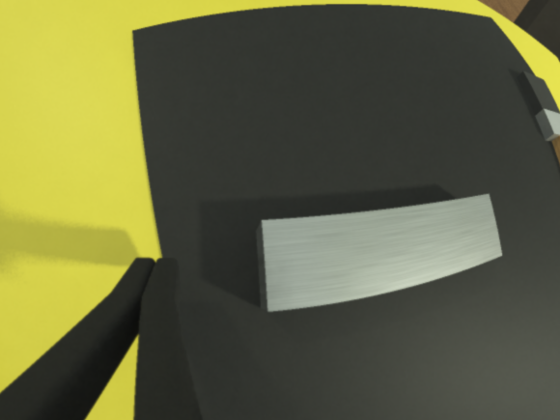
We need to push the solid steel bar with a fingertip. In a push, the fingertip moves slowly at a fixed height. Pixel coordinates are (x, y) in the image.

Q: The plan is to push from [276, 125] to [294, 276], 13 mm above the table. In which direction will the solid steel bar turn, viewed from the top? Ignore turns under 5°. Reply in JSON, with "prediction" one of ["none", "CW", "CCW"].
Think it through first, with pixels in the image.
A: In the image, it goes mostly down.
The center of mass is at [399, 249].
The push's line passes left of the center of mass.
Pushing down, left of the center of mass, turns it counterclockwise.
Answer: {"prediction": "CCW"}
